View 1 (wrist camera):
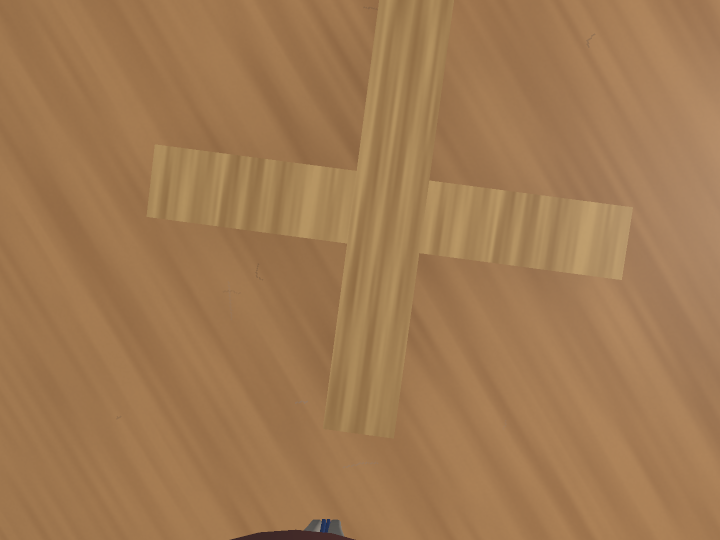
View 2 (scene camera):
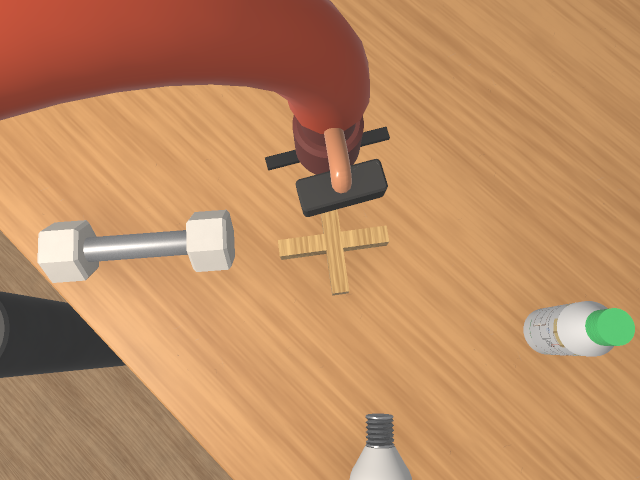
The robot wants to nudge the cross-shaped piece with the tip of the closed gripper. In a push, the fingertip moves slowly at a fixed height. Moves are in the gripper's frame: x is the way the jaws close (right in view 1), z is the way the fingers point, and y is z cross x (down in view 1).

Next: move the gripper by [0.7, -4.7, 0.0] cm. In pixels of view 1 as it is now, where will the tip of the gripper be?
[355, 334]

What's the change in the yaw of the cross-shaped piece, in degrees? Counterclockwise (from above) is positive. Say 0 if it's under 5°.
0

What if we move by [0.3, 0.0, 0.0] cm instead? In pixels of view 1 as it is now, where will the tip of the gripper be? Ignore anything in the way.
[340, 530]

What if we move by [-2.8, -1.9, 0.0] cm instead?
[210, 451]
